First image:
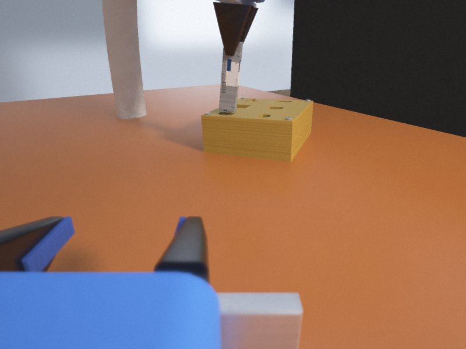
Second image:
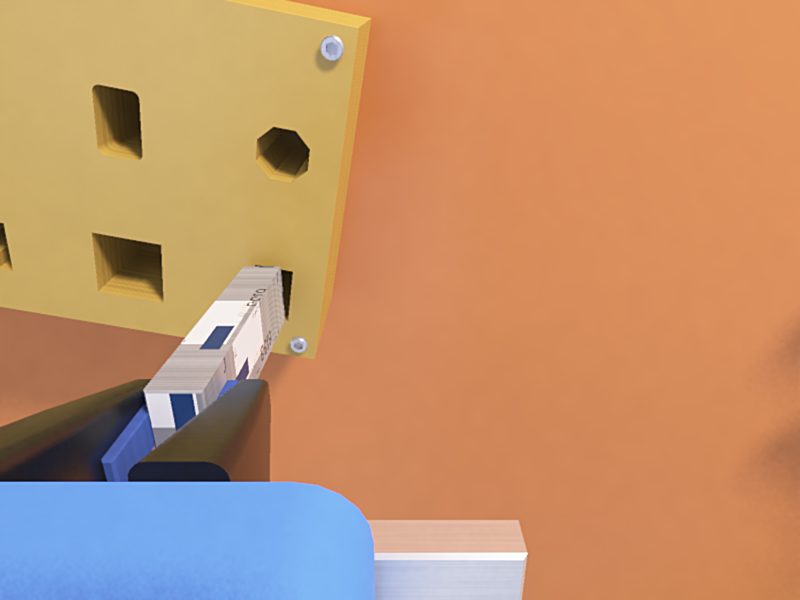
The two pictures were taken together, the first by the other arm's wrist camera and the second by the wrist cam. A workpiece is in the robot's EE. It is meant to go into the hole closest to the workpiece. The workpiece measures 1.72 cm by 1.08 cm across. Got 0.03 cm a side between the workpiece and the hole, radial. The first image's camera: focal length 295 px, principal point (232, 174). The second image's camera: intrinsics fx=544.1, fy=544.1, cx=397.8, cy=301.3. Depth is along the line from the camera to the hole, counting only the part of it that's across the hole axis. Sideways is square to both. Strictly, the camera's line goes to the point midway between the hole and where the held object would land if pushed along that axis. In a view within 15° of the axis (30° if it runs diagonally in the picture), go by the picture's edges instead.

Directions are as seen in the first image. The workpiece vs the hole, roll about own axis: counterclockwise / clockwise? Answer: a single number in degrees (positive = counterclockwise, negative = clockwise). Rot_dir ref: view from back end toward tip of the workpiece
11
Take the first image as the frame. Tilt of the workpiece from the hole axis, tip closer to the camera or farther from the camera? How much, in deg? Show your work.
If it were straight, the workpiece would be seen about 79° from end-on
It's seen about 75° from end-on
Its back end leans 79 - 75 = 4° closer to the camera, so its tip points farther from the camera
Answer: 4° farther
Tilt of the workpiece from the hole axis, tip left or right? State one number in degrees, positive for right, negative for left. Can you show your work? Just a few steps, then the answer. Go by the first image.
Tip at (227, 110)
50 mm back along its center line: (231, 61)
If it were straight, that would be at (225, 61)
The difference has a component of 6.0 px right
At about 0.98 px/mm, that's 6.0 / 0.98 = 6.1 mm
Its back end leans asin(6.1 / 50) = 7° that way, so its tip points left
Answer: -7
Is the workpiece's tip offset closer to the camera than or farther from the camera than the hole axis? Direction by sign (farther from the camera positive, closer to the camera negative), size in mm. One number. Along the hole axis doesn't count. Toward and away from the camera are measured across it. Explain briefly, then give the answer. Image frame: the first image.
The first image: tip at (227, 110), hole at (225, 113)
The second image: tip at (265, 293), hole at (272, 293)
Let g be the gap along the axis, d the offset away from the first image's camera, and s the offset to the right in the first image
s ≈ 2.3 mm
In the first image it looks 3.4 mm out along the axis: 0.98 g + 0.2 d = 3.4
In the second image it looks -1.9 mm across the axis (right is positive): -0.74 d - 0.67 s = -1.9
Solving: g = 3.4 mm, d = 0.5 mm
Answer: 0.5
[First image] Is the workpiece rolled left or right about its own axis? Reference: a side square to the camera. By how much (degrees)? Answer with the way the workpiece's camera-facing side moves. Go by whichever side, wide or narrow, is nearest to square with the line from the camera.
Unclear from this view: somewhere between 25° left and 5° right. I'd look again from closer, or from another side.
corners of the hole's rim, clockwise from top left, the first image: (216, 114), (220, 112), (235, 112), (231, 115)
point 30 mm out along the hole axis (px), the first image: (224, 85)
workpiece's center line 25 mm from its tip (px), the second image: (243, 328)
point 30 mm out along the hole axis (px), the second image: (245, 350)
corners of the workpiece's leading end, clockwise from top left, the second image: (245, 267), (279, 267), (283, 317), (251, 317)
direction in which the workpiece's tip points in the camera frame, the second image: [0.00, -0.38, 0.92]
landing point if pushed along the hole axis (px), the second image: (267, 287)
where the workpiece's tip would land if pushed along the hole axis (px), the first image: (227, 113)
